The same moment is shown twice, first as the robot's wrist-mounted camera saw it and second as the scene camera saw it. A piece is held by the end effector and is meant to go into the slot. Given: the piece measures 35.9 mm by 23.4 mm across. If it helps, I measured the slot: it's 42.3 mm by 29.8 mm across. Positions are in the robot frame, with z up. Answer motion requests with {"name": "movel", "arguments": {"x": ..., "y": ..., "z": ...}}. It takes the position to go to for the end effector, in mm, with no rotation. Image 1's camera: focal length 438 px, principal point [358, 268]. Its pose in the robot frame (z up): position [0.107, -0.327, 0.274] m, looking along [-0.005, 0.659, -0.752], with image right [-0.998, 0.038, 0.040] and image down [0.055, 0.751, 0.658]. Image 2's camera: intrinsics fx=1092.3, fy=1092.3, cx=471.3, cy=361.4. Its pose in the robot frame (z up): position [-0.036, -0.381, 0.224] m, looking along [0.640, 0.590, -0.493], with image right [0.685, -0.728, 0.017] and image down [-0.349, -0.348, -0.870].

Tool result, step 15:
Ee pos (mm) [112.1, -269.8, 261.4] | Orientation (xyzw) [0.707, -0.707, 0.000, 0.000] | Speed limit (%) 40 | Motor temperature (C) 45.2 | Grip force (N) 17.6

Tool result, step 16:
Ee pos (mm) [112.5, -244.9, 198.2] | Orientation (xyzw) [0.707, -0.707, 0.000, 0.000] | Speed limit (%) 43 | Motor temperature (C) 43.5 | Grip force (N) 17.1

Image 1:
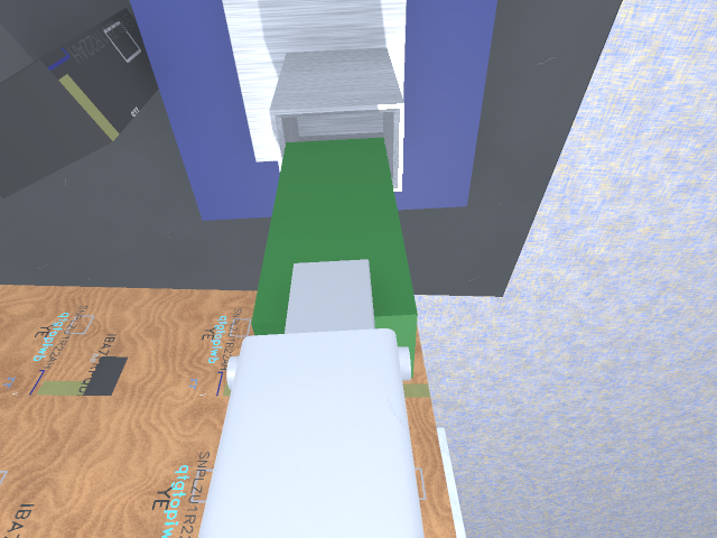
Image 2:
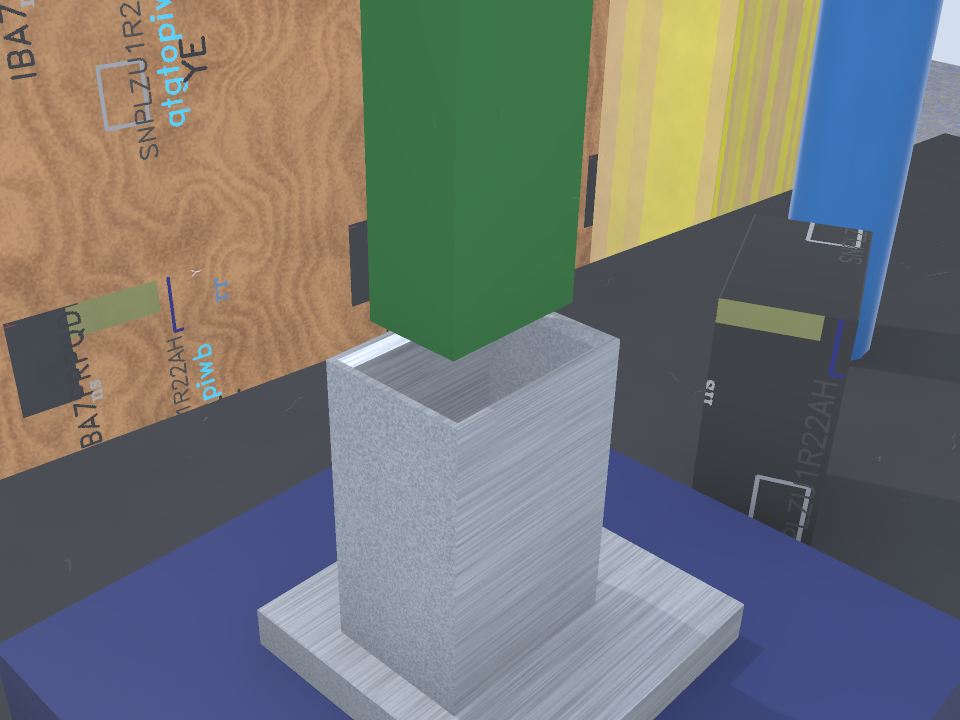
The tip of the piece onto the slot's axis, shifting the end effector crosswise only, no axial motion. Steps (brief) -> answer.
Now at [112.5, -244.9, 198.2]
Move by [-1.4, -2.3, 0.0]
x: 112.5 - 1.4 = 111.1
y: -244.9 - 2.3 = -247.2
z: 198.2 + 0.0 = 198.2
Final answer: {"name": "movel", "arguments": {"x": 111.1, "y": -247.2, "z": 198.2}}
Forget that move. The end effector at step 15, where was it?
[112.1, -269.8, 261.4]
